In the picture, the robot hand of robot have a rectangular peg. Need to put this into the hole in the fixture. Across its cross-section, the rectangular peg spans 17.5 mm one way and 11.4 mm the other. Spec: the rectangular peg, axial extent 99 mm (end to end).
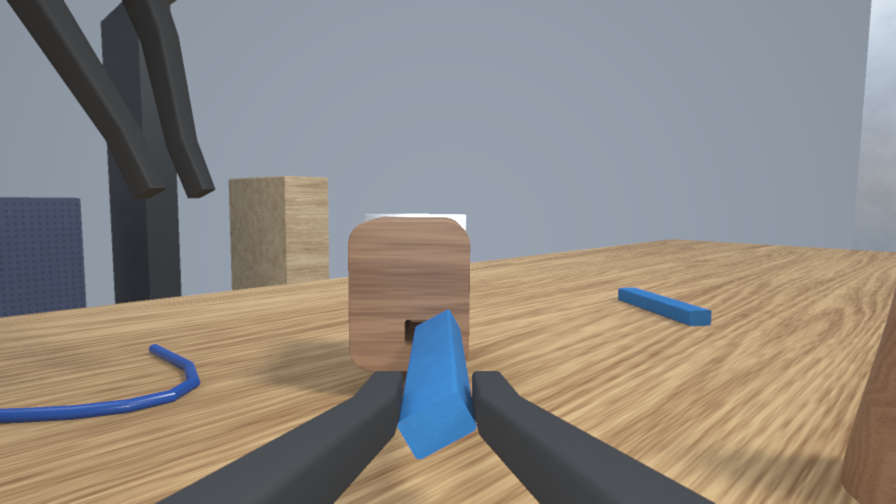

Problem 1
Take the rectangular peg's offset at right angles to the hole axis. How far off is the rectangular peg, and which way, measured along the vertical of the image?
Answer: 2.1 mm toward the top

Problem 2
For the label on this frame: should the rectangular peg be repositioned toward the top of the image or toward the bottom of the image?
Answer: Bottom

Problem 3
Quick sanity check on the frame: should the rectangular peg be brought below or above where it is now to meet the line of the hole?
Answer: Below

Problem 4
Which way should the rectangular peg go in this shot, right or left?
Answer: It should go left.

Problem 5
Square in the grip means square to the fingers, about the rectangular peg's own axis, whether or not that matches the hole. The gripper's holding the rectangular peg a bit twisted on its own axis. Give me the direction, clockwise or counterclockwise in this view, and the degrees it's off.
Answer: Counterclockwise, 29.3°

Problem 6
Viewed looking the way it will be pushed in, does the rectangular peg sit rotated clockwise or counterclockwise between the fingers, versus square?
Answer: counterclockwise

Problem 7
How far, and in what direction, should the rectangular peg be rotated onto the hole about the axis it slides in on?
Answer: 29.3 degrees clockwise

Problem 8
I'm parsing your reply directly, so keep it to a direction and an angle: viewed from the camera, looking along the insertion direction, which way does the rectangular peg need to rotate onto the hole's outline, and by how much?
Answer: clockwise 29.3°
